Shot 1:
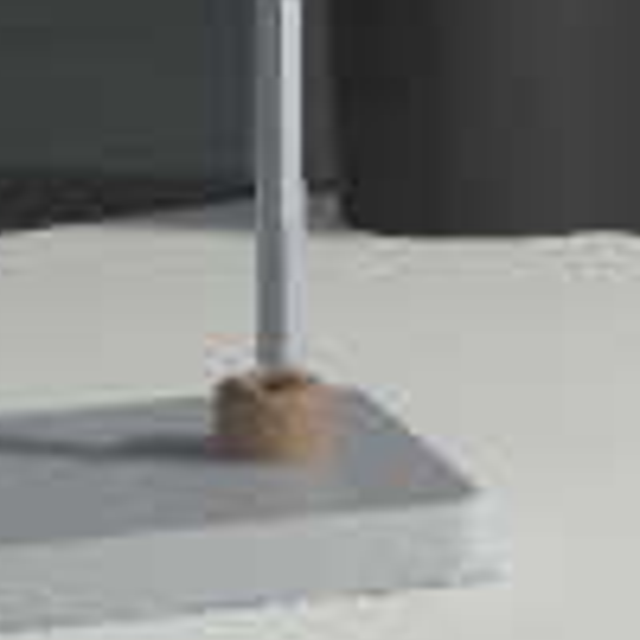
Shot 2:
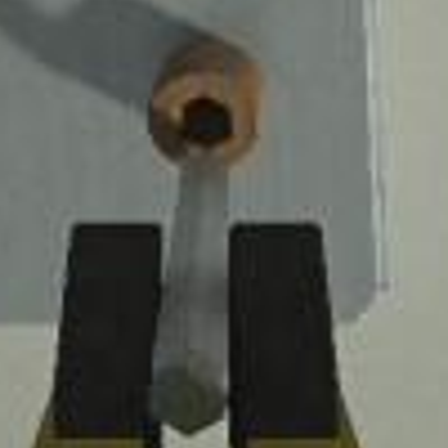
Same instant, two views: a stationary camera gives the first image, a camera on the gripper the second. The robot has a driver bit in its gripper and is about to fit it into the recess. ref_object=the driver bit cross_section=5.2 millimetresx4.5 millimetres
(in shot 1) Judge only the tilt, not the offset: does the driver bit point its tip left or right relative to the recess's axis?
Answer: left

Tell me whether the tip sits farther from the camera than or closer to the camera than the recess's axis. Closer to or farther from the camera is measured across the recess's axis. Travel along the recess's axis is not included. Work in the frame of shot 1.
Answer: closer

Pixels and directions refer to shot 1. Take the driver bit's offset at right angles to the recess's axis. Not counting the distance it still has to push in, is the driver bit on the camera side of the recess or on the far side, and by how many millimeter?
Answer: On the camera side, 4.3 mm.

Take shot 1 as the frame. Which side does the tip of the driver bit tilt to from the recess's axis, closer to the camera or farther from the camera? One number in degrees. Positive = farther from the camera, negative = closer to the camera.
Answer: -18

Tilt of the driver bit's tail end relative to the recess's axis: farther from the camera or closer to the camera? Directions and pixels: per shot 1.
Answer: farther
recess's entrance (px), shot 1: [268, 383]
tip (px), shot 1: [279, 368]
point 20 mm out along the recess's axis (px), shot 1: [258, 193]
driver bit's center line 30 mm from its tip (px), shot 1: [277, 77]
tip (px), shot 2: [205, 176]
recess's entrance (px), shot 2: [202, 122]
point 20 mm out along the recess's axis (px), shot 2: [177, 222]
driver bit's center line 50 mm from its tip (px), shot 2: [196, 297]
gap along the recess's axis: 2.6 mm
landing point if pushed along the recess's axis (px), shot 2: [208, 163]
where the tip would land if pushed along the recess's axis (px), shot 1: [280, 392]
